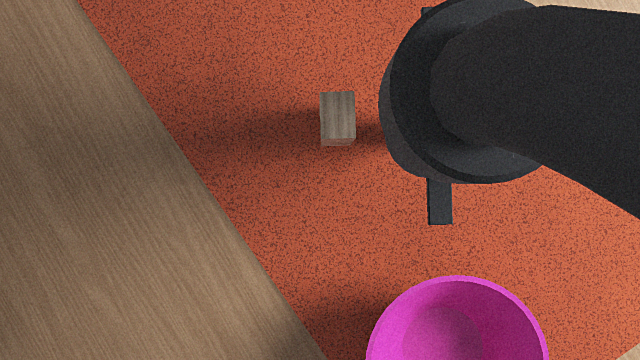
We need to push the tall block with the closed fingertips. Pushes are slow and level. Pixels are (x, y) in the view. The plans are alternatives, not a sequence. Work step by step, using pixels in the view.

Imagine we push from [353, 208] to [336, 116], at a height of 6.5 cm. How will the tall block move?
Center of mass: [336, 121]
The push is 6.5 cm up, and the edge of the base is 1.4 cm past the center of mass.
Tipping takes table friction over about 0.2, and most tables have more.
Answer: It starts to tip over.

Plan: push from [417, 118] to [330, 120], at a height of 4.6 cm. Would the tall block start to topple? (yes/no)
Center of mass: [336, 121]
The push is 4.6 cm up, and the edge of the base is 1.0 cm past the center of mass.
Tipping takes table friction over about 0.2, and most tables have more.
Answer: yes
